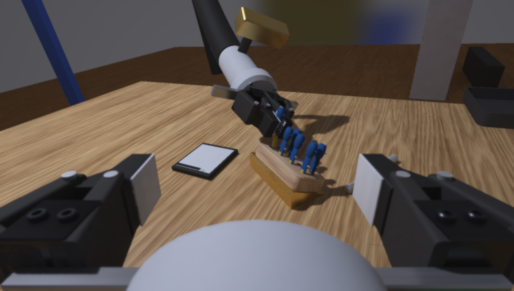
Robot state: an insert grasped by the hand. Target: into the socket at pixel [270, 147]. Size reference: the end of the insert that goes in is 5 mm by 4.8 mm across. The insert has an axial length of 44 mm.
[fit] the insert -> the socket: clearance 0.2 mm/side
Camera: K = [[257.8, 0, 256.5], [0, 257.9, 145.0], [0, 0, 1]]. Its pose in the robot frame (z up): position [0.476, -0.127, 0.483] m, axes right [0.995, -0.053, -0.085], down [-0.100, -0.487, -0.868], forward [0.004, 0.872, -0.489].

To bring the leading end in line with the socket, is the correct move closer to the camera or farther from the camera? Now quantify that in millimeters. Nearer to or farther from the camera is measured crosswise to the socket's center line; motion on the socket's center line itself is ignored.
Hard to tell from this view: somewhere between 5.0 mm closer and 14.0 mm farther. I'd look again from closer, or from another side.
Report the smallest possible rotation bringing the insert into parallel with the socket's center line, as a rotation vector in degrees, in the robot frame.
[2, 8, -3]
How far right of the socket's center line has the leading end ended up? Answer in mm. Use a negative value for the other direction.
2.7
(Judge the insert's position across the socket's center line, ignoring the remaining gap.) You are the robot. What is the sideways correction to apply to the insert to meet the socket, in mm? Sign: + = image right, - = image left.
-2.7 mm
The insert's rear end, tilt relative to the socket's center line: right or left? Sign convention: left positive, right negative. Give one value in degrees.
9
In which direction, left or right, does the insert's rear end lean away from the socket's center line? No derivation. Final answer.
left
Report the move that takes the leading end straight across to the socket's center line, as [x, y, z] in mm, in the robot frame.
[-1.8, 4.0, 0.0]
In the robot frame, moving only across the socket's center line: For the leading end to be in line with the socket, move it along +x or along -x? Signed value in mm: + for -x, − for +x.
1.8
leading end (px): [273, 147]
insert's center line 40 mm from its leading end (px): [281, 111]
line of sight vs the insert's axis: 76°
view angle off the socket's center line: 75°
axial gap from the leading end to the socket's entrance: 2.0 mm
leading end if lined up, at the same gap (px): [271, 145]
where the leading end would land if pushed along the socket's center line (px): [272, 148]
